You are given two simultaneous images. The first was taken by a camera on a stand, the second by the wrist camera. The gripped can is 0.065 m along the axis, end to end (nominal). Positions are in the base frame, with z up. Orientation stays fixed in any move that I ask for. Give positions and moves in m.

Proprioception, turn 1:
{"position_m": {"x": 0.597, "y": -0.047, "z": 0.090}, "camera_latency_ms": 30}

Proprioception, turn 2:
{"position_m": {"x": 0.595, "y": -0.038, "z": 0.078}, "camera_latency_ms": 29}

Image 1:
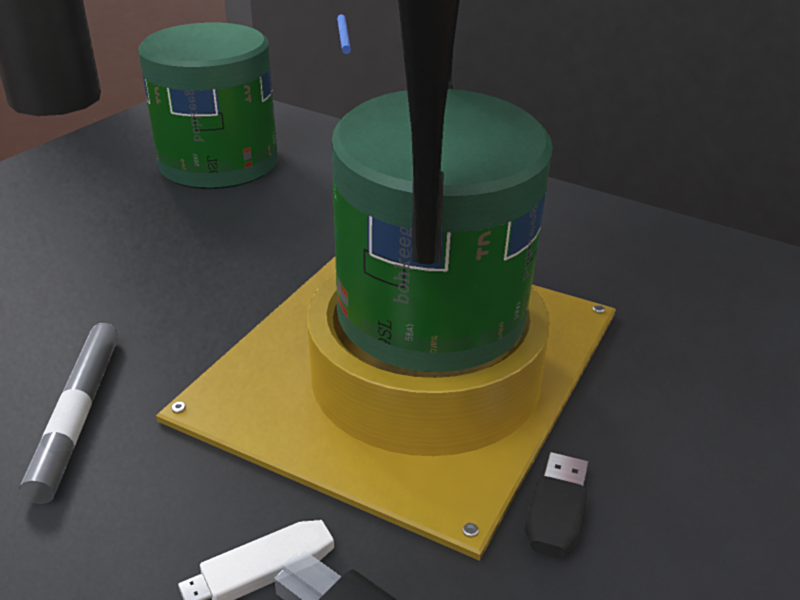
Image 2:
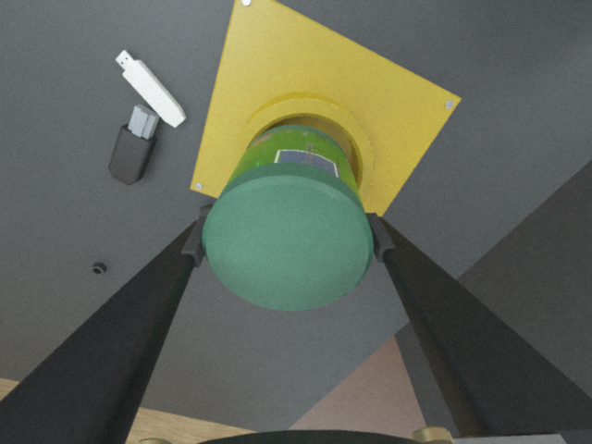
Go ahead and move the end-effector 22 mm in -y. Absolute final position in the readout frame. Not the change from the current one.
{"x": 0.595, "y": -0.060, "z": 0.078}
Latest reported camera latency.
29 ms
